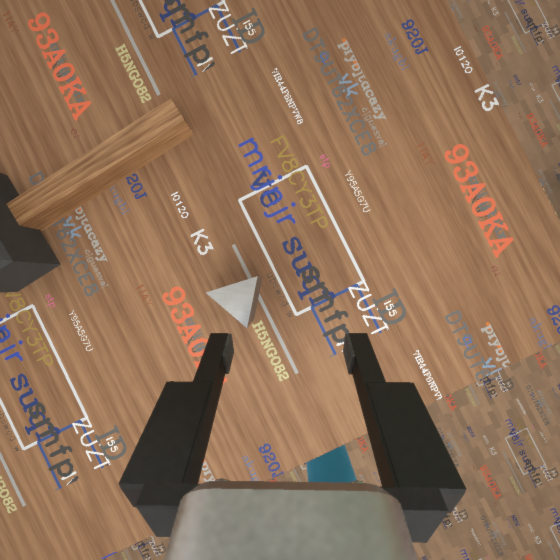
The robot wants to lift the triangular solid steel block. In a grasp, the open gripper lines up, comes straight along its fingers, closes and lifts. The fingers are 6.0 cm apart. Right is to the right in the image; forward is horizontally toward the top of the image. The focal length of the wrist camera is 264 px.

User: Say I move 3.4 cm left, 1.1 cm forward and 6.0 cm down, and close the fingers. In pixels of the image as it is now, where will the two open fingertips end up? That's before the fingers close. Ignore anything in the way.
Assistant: (205, 309) and (283, 309)

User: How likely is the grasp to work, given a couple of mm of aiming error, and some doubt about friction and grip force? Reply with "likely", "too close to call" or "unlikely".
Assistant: unlikely

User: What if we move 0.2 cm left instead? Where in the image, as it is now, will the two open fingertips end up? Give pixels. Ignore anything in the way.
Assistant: (228, 341) and (339, 341)

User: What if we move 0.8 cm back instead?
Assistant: (233, 356) and (343, 356)

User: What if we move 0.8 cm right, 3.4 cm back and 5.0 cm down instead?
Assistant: (257, 372) and (339, 372)

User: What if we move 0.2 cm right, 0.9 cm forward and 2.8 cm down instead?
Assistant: (245, 318) and (338, 318)
